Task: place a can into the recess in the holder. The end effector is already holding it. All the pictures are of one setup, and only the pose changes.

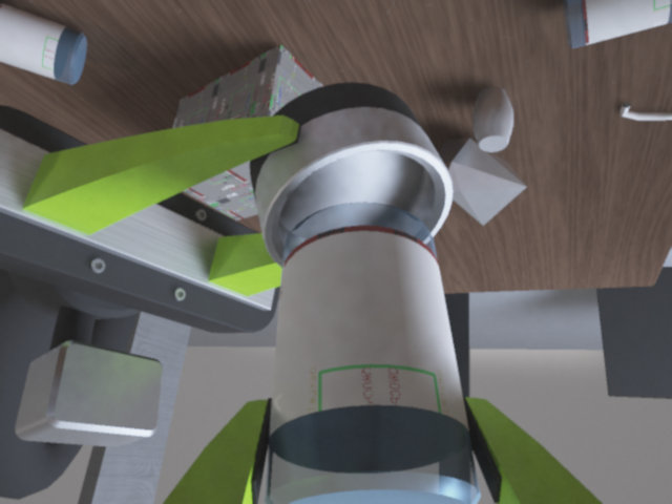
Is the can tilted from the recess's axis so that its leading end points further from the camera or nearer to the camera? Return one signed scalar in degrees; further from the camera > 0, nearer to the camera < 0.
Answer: 4
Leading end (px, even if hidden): (358, 249)
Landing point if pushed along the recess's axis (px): (352, 234)

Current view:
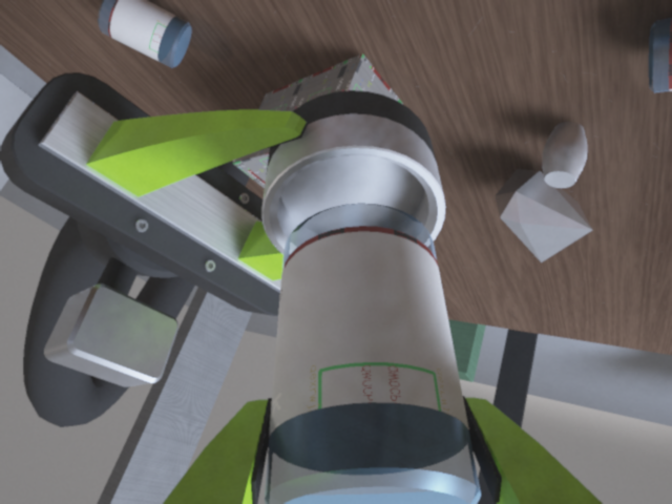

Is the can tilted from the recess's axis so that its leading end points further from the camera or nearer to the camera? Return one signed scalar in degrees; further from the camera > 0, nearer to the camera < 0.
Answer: 0
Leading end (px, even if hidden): (358, 251)
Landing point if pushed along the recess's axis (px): (356, 218)
